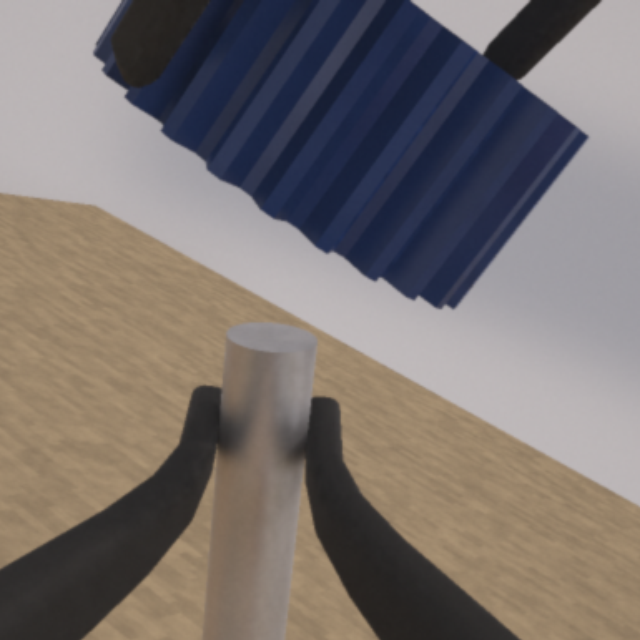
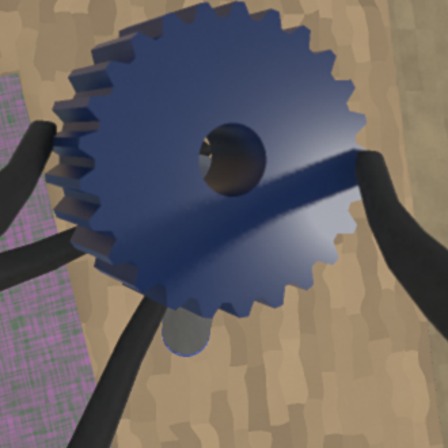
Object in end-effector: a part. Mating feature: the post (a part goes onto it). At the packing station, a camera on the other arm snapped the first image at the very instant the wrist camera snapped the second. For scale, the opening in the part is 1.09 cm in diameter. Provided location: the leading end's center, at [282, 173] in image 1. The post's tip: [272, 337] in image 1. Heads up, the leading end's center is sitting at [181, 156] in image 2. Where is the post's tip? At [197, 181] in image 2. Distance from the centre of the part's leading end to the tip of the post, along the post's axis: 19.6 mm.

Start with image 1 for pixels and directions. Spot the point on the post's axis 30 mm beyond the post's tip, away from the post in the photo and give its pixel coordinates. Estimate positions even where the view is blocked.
[297, 69]
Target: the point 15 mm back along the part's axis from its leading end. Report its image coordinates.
[366, 53]
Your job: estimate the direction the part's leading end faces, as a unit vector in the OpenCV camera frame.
[-0.57, 0.76, 0.31]
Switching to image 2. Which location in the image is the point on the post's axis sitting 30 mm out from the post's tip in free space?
[202, 119]
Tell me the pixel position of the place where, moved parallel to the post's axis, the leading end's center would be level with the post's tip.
[180, 193]
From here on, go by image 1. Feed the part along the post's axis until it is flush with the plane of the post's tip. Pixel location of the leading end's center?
[266, 347]
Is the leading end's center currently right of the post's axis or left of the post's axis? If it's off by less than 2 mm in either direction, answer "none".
none
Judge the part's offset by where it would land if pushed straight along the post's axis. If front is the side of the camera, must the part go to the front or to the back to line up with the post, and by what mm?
To the back, 4.0 mm.
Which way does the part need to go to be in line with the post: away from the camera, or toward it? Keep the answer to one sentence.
It needs to go away from the camera.
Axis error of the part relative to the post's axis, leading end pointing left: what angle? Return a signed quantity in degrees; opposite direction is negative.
29
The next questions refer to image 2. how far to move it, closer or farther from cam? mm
farther, 2.6 mm
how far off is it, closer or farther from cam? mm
closer, 2.6 mm
